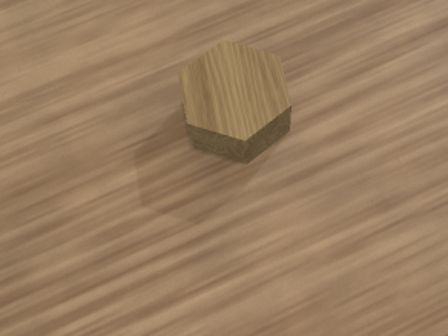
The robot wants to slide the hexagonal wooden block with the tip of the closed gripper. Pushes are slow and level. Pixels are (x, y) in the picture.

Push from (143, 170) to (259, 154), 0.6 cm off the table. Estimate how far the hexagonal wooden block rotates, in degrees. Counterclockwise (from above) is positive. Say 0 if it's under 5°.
18
